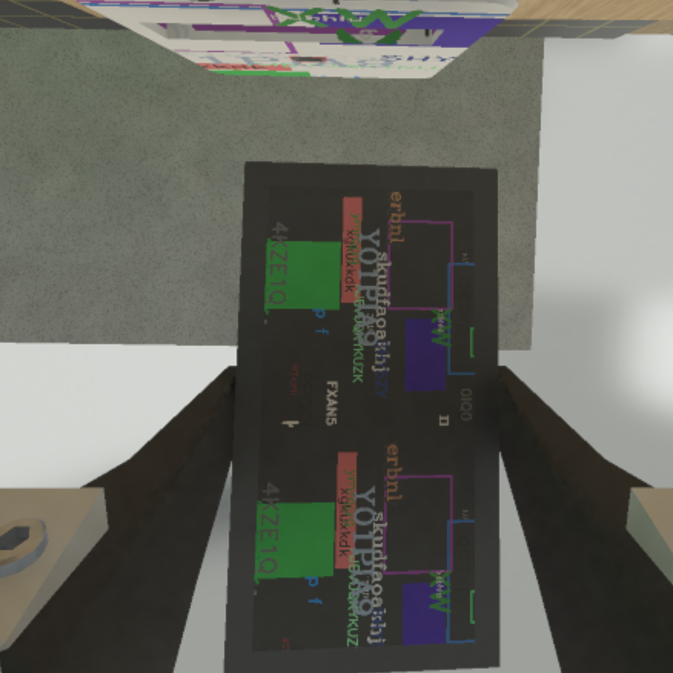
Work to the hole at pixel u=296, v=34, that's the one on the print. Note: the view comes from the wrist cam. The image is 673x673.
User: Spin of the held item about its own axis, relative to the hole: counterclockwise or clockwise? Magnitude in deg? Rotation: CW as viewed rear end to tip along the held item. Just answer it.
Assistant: Clockwise, 3 deg
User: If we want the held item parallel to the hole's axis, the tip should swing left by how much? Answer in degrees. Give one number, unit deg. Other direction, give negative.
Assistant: 1
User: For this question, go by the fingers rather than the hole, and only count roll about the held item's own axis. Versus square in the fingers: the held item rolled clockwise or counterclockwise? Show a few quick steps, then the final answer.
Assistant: Across its tip, its midline runs from (248, 164) to (490, 171)
Square in the fingers, that would run from (250, 165) to (492, 169)
So it's rolled about 5° clockwise
So: Clockwise
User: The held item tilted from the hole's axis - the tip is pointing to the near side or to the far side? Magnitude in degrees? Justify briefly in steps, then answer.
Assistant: If it were straight, the held item would be seen about 93° from end-on
It's seen about 83° from end-on
Its rear end leans 93 - 83 = 10° to the near side, so its tip points to the far side
So: Far side, 10 deg
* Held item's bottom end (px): (371, 167)
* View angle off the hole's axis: 79 deg
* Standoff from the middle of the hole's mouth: 27.6 mm
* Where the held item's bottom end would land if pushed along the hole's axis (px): (373, 39)
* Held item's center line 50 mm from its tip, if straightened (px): (367, 388)
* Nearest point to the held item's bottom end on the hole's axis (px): (295, 167)
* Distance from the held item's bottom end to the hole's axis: 16.4 mm
